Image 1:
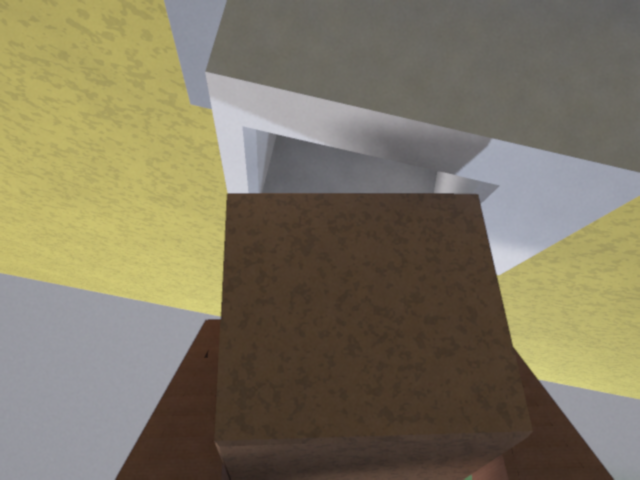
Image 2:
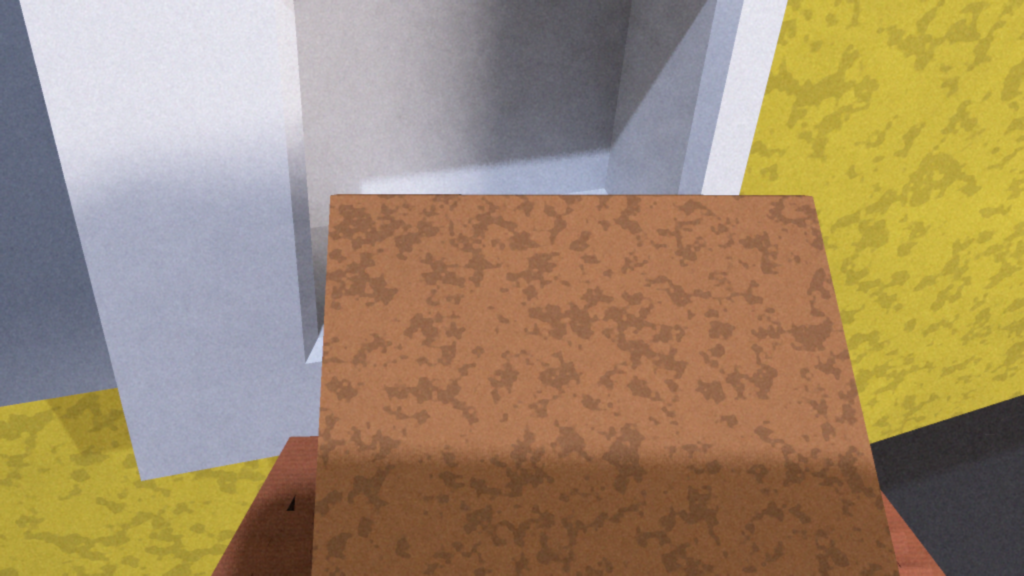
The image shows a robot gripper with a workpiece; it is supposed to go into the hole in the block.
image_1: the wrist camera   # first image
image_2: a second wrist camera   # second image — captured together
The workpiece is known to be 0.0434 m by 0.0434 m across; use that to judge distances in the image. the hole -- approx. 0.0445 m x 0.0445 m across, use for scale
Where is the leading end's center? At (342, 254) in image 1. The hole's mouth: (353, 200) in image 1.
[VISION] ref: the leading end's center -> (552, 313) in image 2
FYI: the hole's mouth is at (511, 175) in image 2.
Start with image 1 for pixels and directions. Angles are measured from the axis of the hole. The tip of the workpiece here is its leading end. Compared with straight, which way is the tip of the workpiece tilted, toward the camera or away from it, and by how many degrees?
Away from the camera, 15.6°
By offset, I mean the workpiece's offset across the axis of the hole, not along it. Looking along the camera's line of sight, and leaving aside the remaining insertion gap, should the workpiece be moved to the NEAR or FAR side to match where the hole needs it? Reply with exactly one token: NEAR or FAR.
FAR
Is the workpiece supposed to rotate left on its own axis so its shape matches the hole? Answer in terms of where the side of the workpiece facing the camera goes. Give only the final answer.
No
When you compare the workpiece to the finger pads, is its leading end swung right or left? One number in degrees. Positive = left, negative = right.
0.0
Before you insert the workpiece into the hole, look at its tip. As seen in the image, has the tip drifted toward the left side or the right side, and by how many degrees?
The left side, 13.6 degrees
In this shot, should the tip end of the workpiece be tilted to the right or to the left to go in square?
It should be tilted to the right.
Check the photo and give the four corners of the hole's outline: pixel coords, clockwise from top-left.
(253, 133), (485, 187), (424, 248), (257, 210)
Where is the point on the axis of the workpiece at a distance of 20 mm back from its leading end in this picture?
(349, 348)
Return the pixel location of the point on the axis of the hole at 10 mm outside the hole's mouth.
(344, 242)
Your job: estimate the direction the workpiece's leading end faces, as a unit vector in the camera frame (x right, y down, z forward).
[-0.05, -0.85, 0.52]
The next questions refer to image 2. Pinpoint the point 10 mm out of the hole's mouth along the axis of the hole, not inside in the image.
(539, 231)
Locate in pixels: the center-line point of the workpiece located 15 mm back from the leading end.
(561, 443)
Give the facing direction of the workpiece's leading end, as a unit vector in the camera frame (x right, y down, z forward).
[-0.05, -0.85, 0.52]
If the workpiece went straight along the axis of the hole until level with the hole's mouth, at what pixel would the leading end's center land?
(511, 226)
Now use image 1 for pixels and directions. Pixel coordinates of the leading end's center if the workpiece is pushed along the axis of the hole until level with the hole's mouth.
(356, 188)
